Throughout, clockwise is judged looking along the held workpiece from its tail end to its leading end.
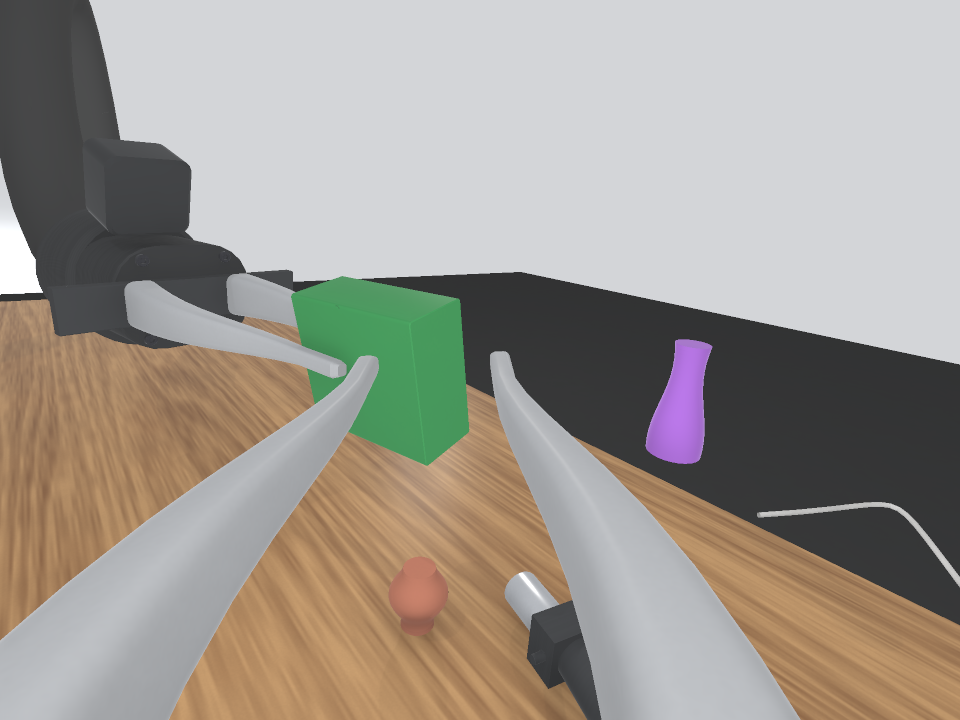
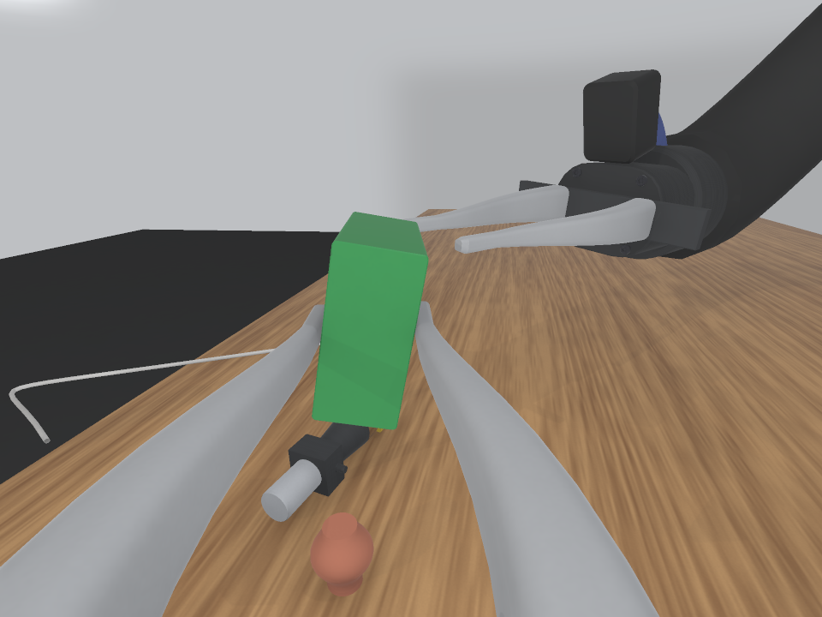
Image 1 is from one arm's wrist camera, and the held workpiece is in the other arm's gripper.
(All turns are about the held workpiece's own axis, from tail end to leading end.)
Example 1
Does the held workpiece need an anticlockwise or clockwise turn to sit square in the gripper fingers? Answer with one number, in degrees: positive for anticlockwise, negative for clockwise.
11
